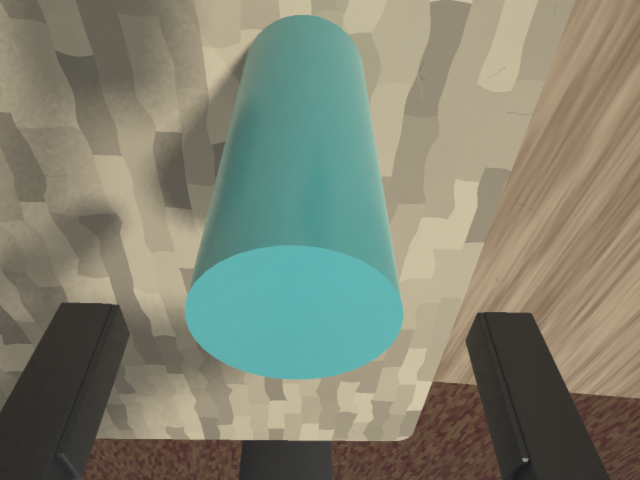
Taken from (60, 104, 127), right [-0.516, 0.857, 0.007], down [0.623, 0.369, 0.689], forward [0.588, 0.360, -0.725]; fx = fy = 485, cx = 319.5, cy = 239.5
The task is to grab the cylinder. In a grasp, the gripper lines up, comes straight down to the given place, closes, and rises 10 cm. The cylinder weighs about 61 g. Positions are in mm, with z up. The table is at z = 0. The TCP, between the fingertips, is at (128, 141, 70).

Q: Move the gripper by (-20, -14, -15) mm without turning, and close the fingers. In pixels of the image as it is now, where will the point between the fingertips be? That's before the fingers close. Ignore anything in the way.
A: (289, 176)

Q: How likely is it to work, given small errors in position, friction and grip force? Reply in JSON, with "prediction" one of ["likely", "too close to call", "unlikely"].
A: {"prediction": "likely"}
